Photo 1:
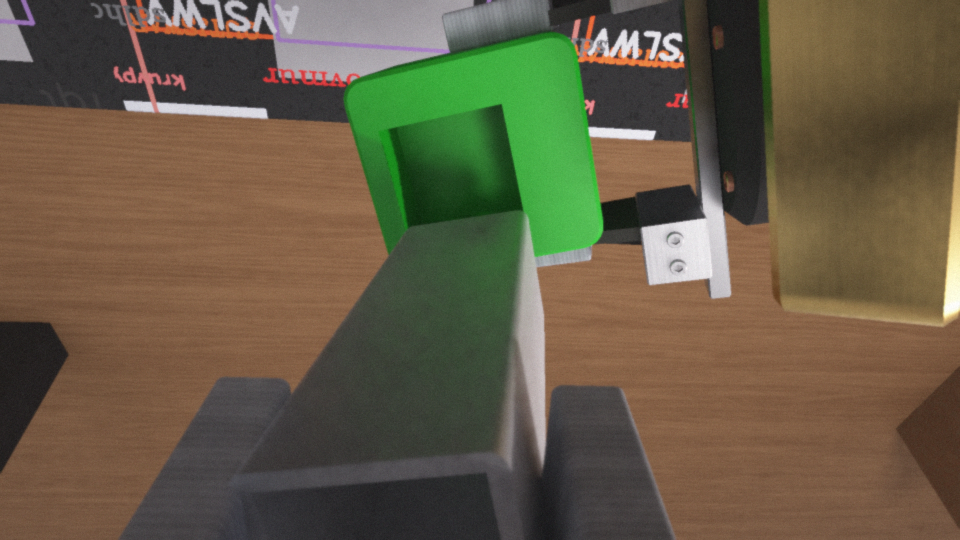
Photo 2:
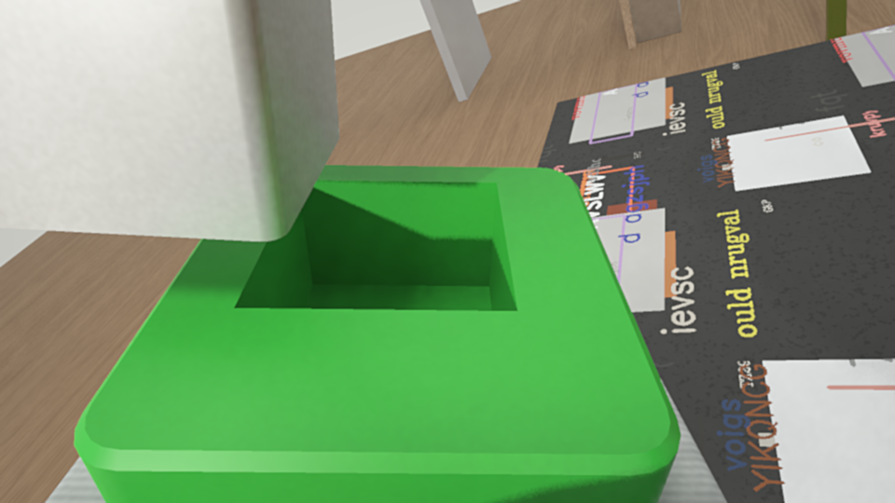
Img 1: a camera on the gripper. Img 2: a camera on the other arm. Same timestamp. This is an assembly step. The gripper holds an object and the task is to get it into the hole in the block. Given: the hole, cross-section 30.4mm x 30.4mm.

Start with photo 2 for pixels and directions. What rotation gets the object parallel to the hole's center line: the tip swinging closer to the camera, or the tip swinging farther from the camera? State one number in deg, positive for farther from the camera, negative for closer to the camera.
1
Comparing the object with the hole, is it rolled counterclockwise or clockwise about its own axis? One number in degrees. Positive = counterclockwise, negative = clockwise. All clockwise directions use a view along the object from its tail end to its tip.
-2
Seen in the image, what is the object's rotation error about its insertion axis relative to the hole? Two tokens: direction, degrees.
clockwise 2
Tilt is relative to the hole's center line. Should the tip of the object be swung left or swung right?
It should be swung right.
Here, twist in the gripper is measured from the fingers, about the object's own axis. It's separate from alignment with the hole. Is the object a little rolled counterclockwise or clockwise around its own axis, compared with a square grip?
counterclockwise
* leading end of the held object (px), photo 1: [475, 276]
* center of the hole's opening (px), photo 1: [453, 179]
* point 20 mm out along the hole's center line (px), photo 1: [444, 201]
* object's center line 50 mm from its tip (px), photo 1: [445, 386]
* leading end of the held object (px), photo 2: [192, 170]
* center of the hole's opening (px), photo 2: [388, 234]
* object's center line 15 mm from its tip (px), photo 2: [164, 39]
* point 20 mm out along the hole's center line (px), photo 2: [380, 80]
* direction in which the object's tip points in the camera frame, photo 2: [-0.04, 0.85, 0.53]
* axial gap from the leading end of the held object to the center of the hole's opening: 9 mm
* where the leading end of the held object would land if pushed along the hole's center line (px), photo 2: [209, 236]
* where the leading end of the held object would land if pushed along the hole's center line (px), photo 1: [477, 262]
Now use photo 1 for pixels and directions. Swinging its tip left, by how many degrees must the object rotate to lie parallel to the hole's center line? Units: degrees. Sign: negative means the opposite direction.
2
